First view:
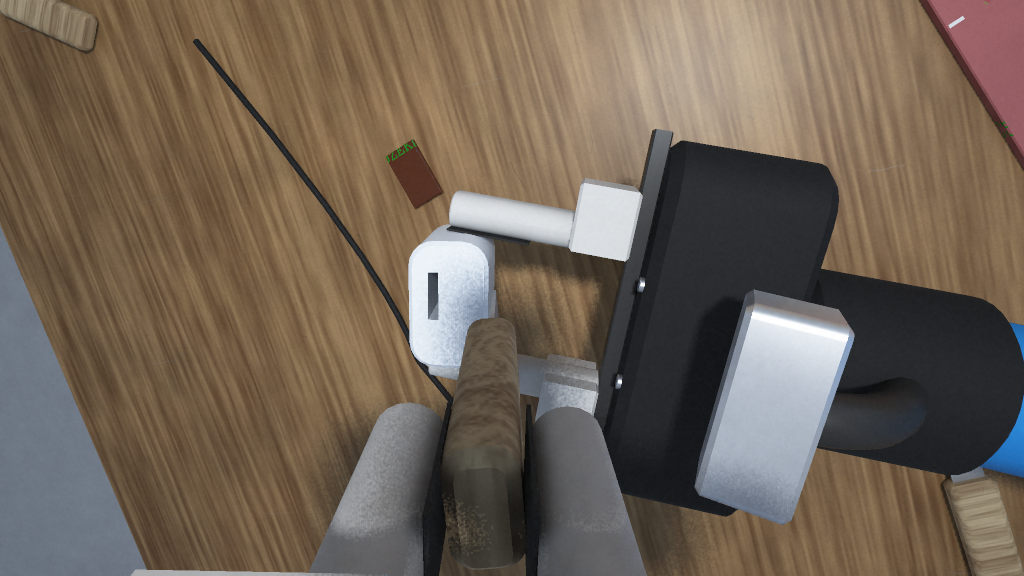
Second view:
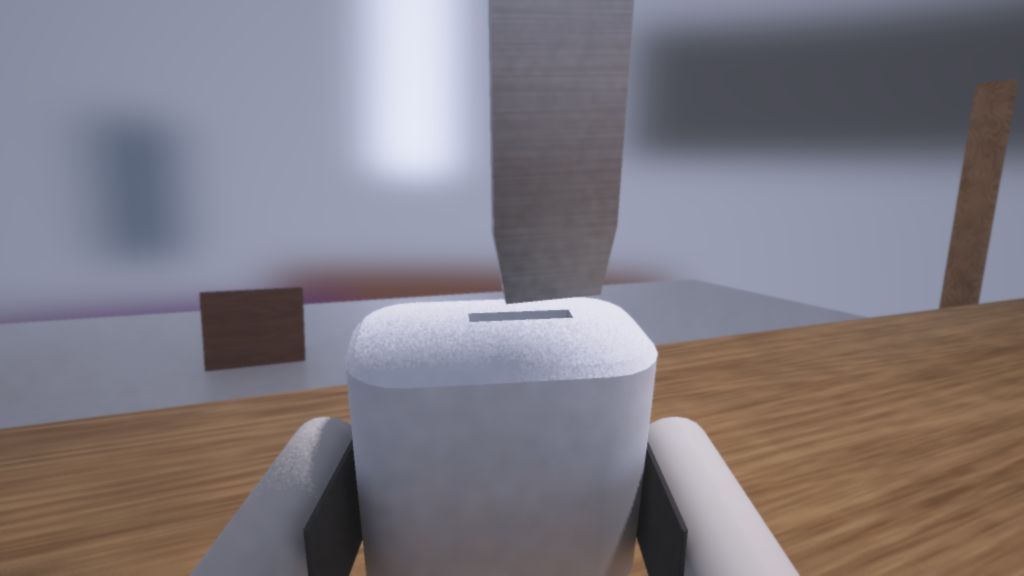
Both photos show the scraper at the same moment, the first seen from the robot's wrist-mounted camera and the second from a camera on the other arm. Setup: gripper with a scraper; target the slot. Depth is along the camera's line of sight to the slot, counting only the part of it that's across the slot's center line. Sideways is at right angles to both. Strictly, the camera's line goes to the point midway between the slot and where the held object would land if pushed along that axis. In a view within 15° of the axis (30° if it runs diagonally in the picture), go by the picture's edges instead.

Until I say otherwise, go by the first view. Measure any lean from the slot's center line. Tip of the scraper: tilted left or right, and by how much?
Left by 2°
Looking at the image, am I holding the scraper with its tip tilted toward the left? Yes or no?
Yes
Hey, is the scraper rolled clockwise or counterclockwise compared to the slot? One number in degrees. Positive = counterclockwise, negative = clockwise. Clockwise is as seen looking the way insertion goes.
6
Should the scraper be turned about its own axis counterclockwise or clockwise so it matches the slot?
Clockwise
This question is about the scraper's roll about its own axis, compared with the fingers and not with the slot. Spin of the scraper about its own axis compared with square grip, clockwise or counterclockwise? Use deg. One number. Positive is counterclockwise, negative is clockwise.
6
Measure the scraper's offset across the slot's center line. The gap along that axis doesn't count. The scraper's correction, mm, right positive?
-19.3 mm
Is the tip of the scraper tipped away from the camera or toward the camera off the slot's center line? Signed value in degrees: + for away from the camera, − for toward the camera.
0
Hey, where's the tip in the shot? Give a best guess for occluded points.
(496, 307)
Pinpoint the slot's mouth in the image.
(433, 296)
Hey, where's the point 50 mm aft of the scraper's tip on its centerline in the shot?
(492, 378)
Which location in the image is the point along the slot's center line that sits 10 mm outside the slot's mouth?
(427, 305)
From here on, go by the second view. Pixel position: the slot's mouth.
(520, 315)
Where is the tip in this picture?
(553, 298)
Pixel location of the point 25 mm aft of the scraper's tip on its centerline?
(561, 52)
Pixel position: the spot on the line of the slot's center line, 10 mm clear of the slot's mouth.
(521, 251)
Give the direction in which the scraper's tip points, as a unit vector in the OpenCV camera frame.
[0.00, 0.92, 0.39]
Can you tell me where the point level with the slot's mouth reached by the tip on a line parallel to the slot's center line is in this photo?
(549, 385)
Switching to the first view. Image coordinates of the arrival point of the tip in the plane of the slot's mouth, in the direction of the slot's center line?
(498, 297)
